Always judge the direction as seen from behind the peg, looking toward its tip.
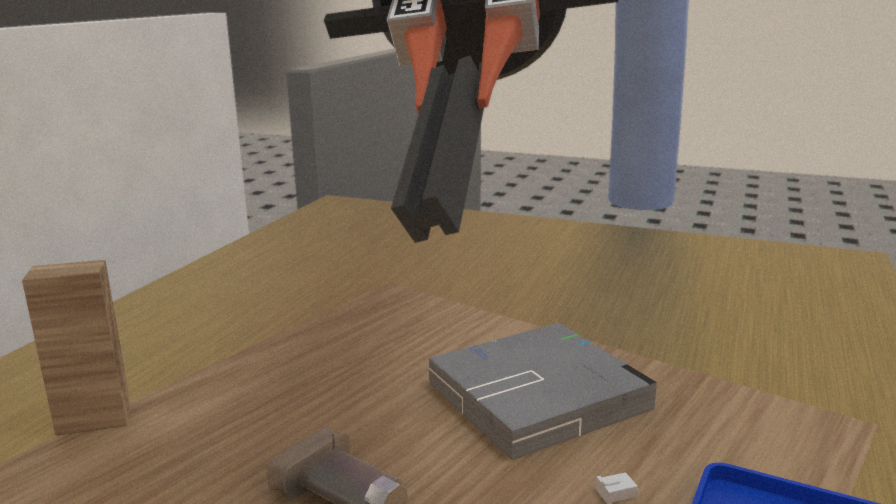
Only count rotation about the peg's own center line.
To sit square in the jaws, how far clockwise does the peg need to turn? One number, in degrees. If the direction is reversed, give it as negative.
-16
